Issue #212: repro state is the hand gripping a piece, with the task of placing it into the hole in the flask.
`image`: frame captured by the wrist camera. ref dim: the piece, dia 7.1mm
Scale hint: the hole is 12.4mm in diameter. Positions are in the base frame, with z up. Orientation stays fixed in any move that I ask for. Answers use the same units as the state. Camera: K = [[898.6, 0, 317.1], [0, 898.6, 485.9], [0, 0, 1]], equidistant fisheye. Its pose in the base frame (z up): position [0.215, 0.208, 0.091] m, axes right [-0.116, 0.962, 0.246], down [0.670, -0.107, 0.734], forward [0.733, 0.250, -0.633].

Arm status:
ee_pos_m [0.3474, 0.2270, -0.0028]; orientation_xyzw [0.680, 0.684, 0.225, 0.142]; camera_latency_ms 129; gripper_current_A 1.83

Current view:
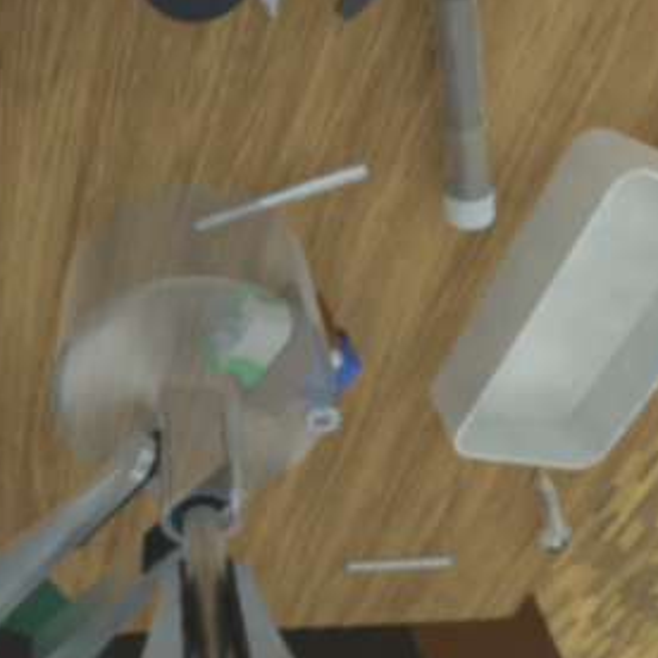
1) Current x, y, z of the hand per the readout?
[0.3474, 0.2270, -0.0028]
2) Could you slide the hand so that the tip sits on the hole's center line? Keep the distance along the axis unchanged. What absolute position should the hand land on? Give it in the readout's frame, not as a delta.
[0.3474, 0.2270, -0.0028]
